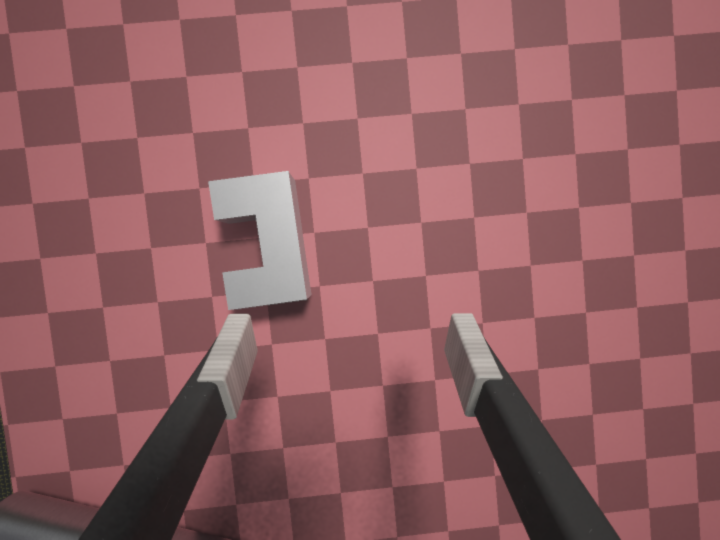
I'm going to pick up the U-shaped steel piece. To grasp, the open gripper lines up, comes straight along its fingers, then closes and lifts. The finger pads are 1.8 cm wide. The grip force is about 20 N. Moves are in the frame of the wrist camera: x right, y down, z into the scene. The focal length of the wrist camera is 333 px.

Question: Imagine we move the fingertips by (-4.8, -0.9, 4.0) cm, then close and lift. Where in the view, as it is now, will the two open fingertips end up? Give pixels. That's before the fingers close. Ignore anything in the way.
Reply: (188, 302) and (338, 302)

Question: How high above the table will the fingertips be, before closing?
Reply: 2.8 cm

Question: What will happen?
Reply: The fingers miss it, and close on air.
